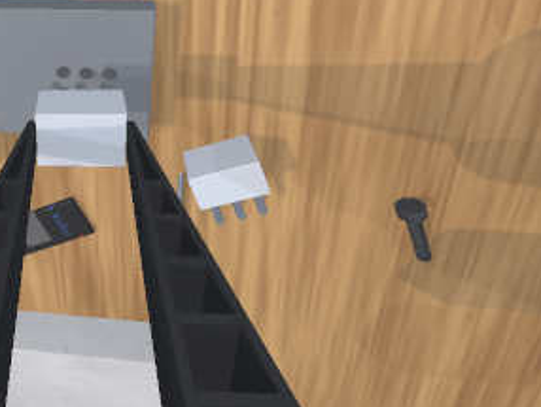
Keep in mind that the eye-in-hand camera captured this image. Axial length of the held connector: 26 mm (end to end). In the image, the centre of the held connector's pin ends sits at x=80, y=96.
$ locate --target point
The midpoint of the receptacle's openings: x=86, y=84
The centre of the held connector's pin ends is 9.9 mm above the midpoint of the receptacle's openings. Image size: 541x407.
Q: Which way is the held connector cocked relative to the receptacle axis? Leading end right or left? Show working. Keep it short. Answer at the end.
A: Leading end at x=80, y=96
20 mm back along its center line: x=80, y=130
If it were straight, that would be at x=74, y=131
The difference has a component of 6.2 px right
At about 3.47 px/mm, that's 6.2 / 3.47 = 1.8 mm
Its rear end leans asin(1.8 / 20) = 5° that way, so its leading end points left
=> left
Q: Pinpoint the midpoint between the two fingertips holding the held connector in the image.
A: x=80, y=130
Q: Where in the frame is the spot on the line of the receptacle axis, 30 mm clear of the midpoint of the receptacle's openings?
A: x=78, y=133
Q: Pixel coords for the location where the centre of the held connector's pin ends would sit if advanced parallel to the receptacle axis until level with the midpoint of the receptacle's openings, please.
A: x=83, y=82
